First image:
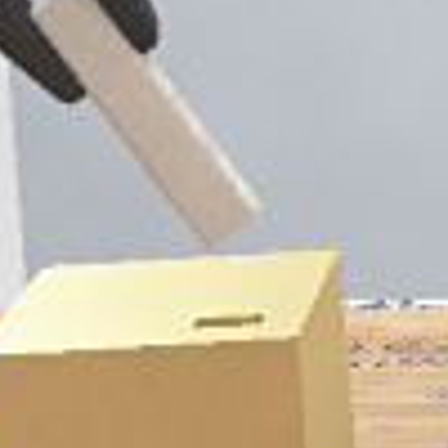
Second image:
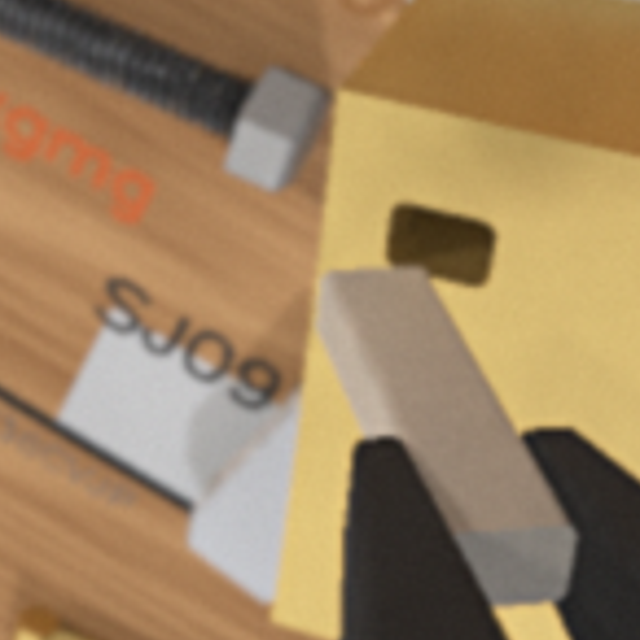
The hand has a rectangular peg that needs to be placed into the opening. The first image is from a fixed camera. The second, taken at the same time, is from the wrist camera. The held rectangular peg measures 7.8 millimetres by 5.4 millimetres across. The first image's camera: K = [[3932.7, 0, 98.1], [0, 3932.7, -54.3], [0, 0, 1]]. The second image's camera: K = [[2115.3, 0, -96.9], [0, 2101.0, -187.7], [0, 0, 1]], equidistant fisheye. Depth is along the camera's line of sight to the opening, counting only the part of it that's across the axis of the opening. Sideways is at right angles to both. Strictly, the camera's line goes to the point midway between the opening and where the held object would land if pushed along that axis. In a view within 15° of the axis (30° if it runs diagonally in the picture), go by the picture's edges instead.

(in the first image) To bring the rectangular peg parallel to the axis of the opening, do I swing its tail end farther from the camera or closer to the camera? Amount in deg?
3° farther

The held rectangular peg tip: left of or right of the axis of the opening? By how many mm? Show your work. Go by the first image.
Tip at (233, 227), opening at (228, 321)
Gap along the axis ≈ 11.3 mm
Pushed straight in, it lands at (242, 322)
Its miss has a component of 13.9 px right
Scale that way ≈ 8.49 px/mm
Offset = 13.9 / 8.49 = 1.6 mm
=> 1.6 mm right

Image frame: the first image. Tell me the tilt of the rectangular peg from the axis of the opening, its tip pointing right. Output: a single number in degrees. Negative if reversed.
31
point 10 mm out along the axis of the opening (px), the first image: (220, 238)
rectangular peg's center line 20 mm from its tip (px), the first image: (132, 92)
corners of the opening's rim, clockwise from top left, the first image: (195, 318), (266, 314), (260, 324), (189, 329)
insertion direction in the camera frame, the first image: [0.09, 0.99, 0.10]
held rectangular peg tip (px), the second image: (372, 302)
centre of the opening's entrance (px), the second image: (440, 245)
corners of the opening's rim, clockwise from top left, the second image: (391, 198), (499, 223), (488, 292), (382, 265)
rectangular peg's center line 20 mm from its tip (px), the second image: (442, 441)
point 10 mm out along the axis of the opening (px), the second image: (399, 309)
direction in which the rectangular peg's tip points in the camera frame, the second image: [-0.02, -0.23, 0.97]
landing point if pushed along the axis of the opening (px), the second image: (419, 230)

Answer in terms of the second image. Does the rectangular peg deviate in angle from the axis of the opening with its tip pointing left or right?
left

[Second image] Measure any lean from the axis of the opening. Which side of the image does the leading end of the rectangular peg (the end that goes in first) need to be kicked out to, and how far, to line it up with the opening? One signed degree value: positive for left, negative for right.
-26°
